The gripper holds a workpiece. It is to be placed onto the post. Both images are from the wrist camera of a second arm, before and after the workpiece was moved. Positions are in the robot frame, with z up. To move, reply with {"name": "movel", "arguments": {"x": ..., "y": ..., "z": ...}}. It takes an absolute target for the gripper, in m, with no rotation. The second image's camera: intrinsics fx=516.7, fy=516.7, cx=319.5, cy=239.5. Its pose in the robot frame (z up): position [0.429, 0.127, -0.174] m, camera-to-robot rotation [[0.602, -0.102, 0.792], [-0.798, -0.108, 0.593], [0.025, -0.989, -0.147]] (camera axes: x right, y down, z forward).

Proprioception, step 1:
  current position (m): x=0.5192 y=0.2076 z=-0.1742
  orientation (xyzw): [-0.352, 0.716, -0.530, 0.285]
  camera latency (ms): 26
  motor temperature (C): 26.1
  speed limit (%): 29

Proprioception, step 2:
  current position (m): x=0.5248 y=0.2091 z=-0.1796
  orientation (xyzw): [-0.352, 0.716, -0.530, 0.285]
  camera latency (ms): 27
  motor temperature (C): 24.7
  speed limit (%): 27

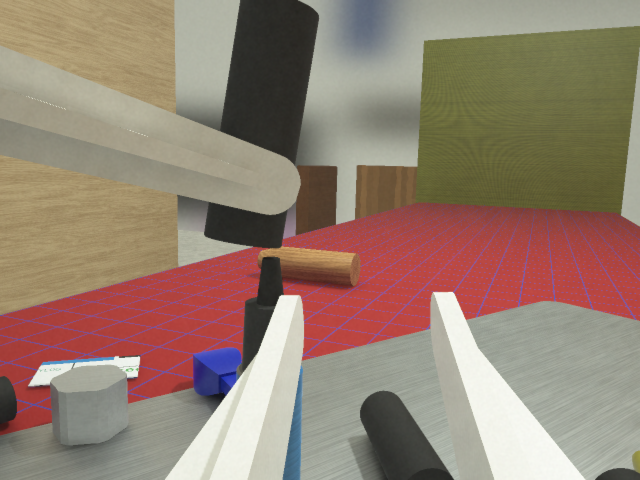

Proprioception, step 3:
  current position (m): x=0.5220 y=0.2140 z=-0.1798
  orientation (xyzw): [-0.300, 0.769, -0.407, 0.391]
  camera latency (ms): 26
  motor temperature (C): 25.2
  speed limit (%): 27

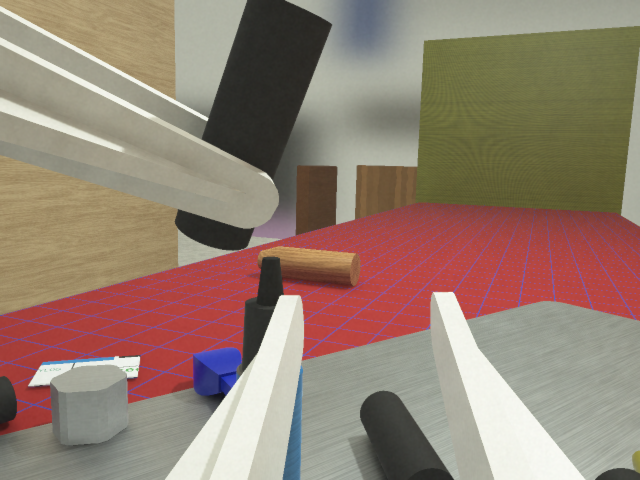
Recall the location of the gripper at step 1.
x=0.5192 y=0.2076 z=-0.1742

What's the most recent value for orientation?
[-0.300, 0.769, -0.407, 0.391]
